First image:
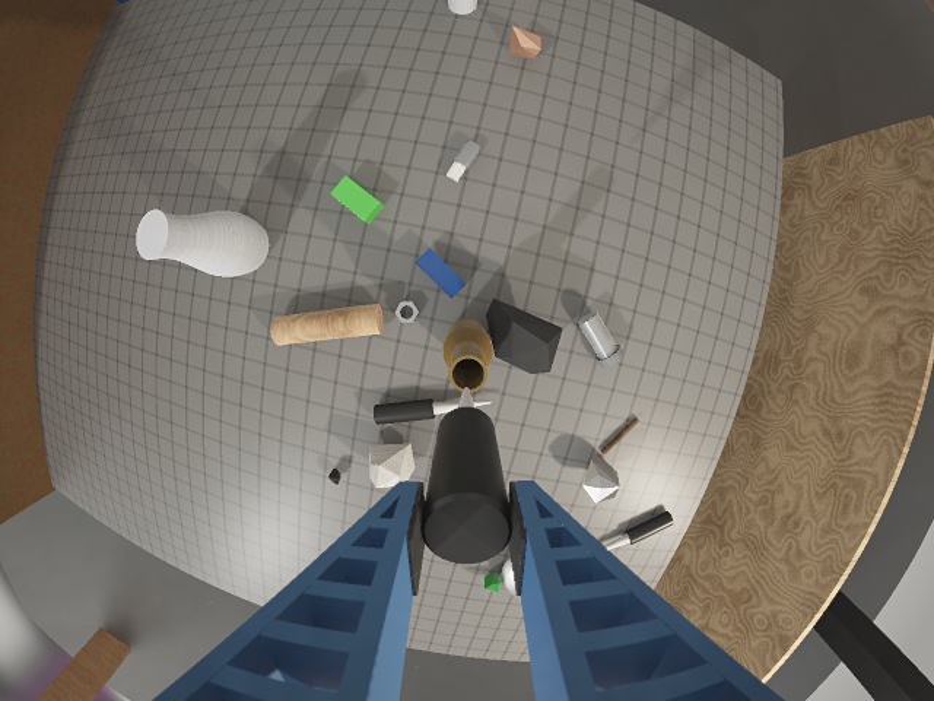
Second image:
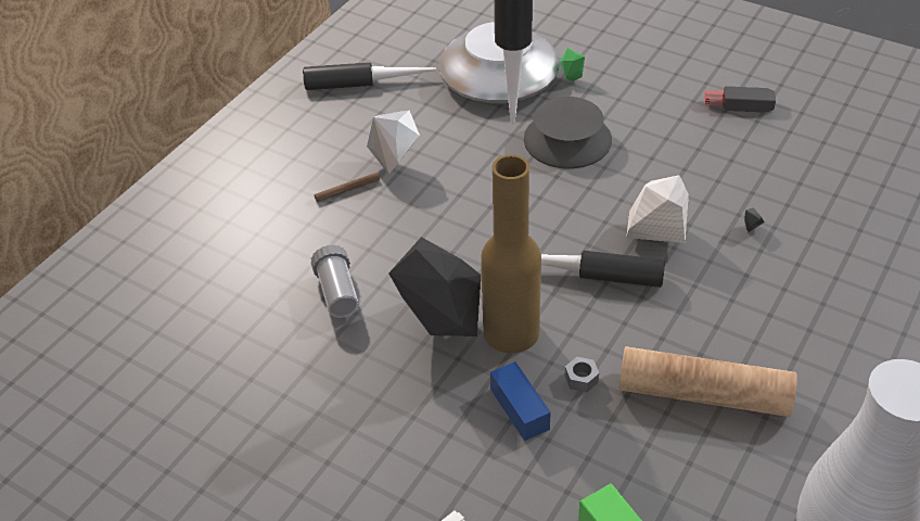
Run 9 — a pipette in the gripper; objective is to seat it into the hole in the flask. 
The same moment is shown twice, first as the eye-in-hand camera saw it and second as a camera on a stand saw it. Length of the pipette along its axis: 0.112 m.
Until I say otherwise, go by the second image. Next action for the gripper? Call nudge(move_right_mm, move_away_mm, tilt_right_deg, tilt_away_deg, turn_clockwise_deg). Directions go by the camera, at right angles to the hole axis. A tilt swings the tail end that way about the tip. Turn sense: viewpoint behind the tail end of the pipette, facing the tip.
nudge(-1.2, 0.4, 0, -1, 0)
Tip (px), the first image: (466, 389)
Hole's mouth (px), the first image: (468, 374)
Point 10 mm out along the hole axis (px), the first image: (468, 378)
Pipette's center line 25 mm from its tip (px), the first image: (466, 405)
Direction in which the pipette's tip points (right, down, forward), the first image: [0.00, -0.19, 0.98]
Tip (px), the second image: (512, 122)
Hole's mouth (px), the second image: (510, 166)
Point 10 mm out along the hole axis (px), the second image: (510, 153)
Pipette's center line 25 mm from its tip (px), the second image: (513, 86)
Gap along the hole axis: 32.7 mm
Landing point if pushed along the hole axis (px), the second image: (512, 167)
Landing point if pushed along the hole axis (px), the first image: (466, 374)
